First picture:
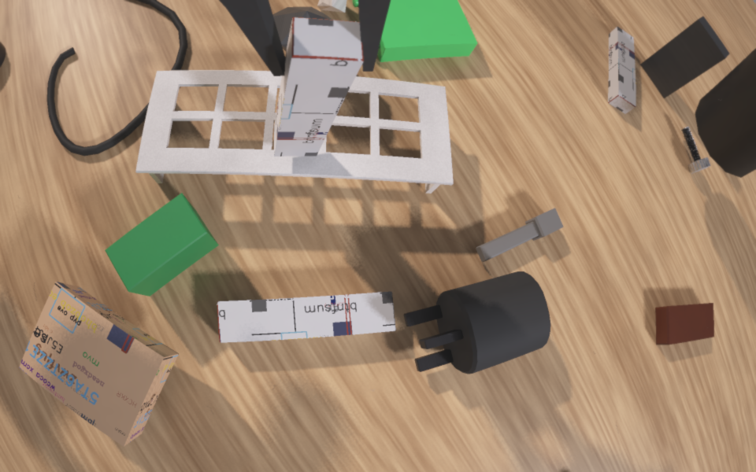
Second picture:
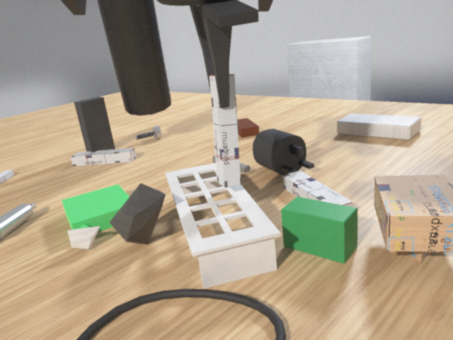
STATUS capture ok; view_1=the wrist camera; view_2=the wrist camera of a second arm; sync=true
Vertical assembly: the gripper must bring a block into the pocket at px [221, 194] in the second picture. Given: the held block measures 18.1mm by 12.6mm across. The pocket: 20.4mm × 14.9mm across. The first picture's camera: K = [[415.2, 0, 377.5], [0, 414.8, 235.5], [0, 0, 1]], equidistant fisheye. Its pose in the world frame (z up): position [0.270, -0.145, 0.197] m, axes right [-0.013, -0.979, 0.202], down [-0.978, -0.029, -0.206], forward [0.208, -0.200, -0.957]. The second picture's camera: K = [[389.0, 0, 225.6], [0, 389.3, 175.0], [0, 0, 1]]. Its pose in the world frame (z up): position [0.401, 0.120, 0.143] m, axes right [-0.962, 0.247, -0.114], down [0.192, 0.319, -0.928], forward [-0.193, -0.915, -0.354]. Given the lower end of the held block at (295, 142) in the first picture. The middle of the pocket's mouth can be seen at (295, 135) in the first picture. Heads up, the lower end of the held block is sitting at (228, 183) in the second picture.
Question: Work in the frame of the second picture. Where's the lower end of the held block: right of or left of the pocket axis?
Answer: Right
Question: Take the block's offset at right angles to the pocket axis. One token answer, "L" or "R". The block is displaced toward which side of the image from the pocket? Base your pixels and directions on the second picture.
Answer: R
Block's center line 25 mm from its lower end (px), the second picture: (226, 150)
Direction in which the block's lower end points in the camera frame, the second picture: [0.06, 0.96, 0.26]
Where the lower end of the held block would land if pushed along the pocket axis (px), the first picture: (294, 149)
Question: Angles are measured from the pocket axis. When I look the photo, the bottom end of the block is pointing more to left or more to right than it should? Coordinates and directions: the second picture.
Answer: left
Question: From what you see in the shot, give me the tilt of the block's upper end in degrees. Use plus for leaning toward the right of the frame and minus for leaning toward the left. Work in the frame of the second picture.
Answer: 3°
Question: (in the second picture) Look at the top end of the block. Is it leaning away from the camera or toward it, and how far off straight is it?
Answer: Away from the camera, 6 degrees
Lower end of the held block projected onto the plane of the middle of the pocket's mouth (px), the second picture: (229, 192)
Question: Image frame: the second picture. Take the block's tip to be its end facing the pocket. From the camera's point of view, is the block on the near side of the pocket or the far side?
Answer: The far side.
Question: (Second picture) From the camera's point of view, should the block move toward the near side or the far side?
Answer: Toward the near side.
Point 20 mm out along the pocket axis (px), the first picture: (296, 114)
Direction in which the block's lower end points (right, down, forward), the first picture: [-0.29, 0.13, 0.95]
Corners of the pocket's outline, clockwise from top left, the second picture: (208, 191), (227, 187), (234, 197), (214, 201)
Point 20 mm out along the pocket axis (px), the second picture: (217, 169)
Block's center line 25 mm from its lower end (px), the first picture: (301, 119)
